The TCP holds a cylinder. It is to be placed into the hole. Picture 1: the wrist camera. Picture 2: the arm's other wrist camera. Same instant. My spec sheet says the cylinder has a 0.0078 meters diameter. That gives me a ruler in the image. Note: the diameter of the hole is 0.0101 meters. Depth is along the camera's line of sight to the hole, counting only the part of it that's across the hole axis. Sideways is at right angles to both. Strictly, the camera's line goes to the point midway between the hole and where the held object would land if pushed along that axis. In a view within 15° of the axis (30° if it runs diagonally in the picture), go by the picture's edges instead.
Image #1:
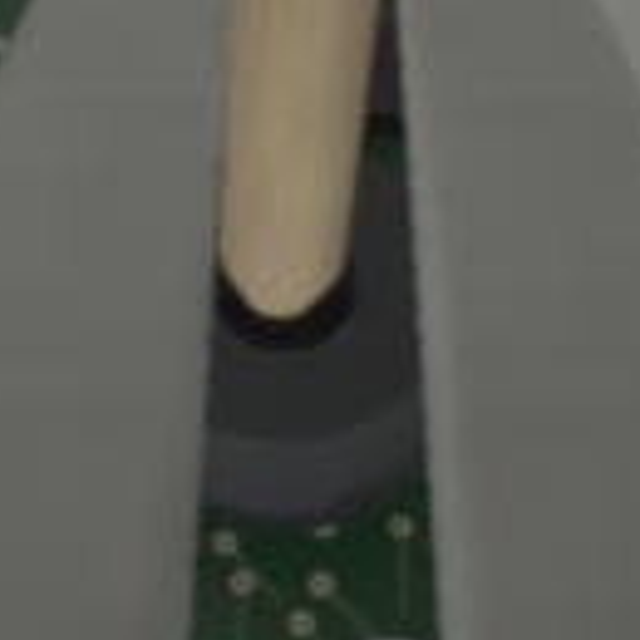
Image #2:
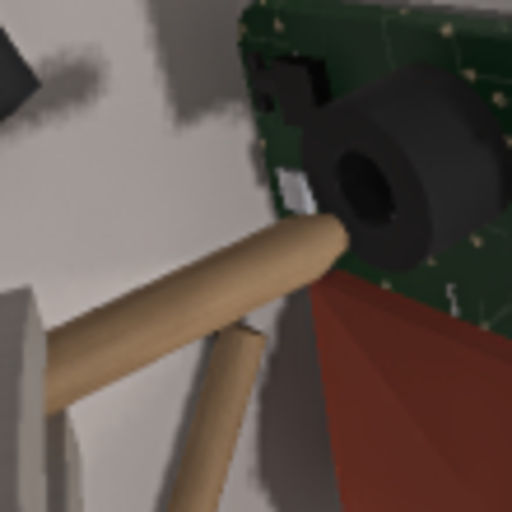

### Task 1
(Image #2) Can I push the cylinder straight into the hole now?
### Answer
Not yet. Swing the cylinder's rear end 2.4 degrees down in the image, pivoting on its tip. Shift the cylinder 0.3 cm up in the image and 0.5 cm farther from the camera. Then slide it straight in.
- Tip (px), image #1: (279, 281)
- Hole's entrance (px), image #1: (285, 281)
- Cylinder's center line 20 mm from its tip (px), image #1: (294, 117)
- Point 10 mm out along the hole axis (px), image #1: (283, 208)
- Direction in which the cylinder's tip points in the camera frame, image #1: [-0.05, 0.65, 0.76]
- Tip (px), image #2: (332, 232)
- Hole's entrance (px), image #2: (362, 188)
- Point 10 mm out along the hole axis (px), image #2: (303, 220)
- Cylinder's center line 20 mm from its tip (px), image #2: (200, 297)
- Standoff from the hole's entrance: 1.0 cm
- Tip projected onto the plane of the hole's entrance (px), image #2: (392, 198)
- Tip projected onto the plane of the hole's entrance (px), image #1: (281, 353)
